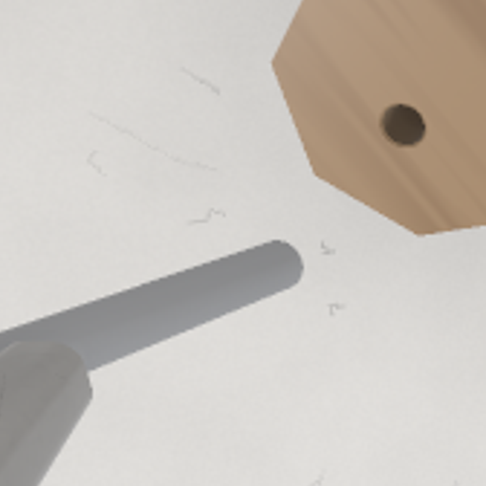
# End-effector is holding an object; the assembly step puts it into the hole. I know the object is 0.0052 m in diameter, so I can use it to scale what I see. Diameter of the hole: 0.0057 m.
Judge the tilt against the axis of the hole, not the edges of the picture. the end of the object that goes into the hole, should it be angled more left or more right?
left
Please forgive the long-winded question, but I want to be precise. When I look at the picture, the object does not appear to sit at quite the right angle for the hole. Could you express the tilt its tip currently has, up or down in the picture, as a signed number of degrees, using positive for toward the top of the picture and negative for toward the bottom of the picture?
-14°
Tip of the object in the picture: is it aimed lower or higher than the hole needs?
lower
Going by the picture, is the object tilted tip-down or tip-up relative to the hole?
tip-down
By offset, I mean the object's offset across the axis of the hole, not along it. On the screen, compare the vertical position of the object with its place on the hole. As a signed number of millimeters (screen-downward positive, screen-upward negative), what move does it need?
-1 mm
